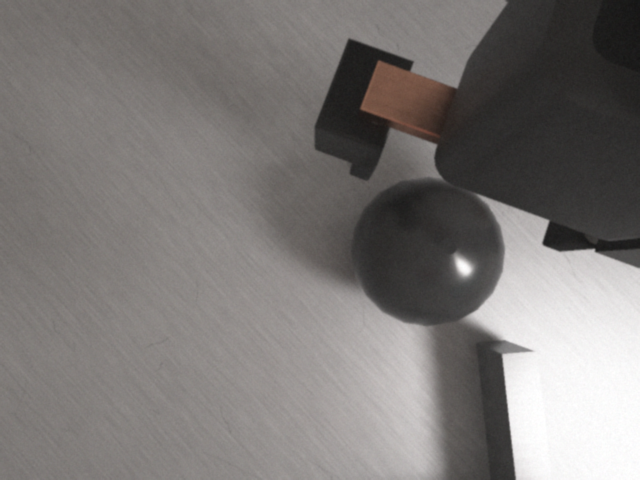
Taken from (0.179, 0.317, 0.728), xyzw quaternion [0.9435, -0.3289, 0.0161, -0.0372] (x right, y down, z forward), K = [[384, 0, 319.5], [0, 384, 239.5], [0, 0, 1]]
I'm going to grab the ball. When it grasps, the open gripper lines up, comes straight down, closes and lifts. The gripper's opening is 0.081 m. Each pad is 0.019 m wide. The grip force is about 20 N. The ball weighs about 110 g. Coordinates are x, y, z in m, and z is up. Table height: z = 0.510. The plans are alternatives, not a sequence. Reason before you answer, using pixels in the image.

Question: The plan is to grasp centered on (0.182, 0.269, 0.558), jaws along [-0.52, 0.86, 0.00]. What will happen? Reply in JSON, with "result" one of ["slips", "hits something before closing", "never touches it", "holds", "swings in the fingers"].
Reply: Open fingertips: (304, 320) and (479, 386)
Their height above the table: 0.048 m
Way in: clear.
Between the pads: nothing. They close 0.007 m to the side of it.
Answer: {"result": "never touches it"}

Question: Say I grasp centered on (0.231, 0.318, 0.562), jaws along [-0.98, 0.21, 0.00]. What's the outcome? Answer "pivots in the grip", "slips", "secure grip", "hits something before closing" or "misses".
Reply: Open fingertips: (327, 236) and (491, 156)
Their height above the table: 0.052 m
Way in: clear.
The fingers overlap it by 0.014 m from their tips.
They meet a corner or a slope.
That's too steep for friction to hold.
Answer: slips
